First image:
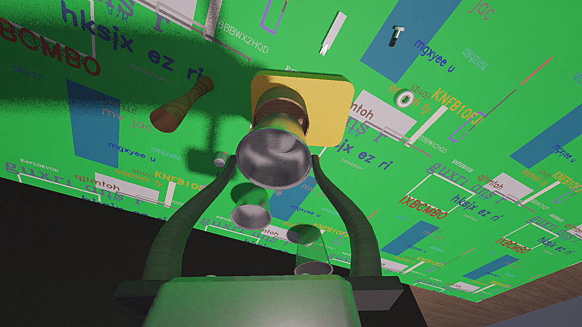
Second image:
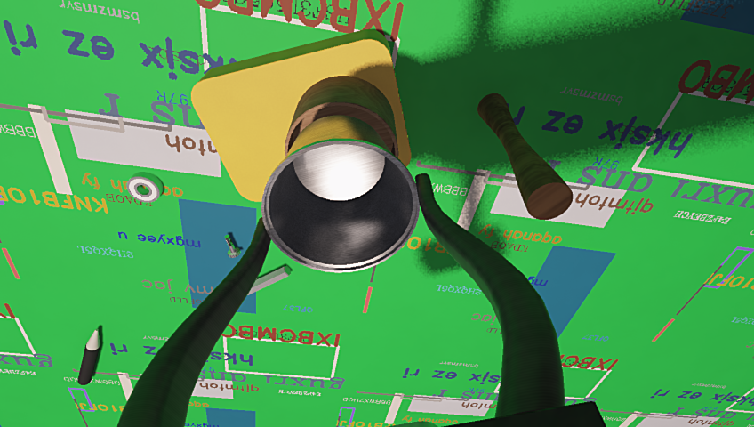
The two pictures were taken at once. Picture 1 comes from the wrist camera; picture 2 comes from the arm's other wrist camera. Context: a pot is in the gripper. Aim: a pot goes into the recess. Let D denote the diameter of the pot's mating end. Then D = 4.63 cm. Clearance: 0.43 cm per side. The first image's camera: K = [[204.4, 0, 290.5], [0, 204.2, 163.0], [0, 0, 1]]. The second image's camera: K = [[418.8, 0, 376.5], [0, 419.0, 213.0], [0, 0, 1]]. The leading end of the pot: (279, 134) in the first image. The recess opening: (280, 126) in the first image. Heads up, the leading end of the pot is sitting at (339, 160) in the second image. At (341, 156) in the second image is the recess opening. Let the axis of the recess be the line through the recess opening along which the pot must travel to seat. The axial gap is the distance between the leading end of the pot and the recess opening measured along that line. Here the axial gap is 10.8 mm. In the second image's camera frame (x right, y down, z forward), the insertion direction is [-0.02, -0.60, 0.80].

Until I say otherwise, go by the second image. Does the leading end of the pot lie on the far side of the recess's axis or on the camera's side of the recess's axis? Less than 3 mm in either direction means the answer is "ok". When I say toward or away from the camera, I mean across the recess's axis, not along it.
Camera's side
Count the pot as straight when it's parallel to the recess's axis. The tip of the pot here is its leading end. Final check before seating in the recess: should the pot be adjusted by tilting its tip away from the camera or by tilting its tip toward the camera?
It should be adjusted by tilting its tip 3° toward the camera.
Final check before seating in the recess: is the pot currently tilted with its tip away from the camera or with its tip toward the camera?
It is tilted with its tip 3° away from the camera.
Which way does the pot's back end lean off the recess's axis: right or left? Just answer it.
Right
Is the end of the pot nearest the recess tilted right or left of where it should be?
left
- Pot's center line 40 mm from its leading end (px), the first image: (274, 158)
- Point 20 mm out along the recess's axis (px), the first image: (280, 135)
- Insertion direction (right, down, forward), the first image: [-0.02, -0.59, 0.80]
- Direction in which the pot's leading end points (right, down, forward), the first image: [0.07, -0.61, 0.79]
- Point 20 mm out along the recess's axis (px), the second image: (339, 177)
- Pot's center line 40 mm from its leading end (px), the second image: (341, 204)
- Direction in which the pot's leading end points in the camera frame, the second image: [-0.10, -0.56, 0.83]
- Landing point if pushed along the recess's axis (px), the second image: (340, 150)
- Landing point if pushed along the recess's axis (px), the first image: (280, 129)
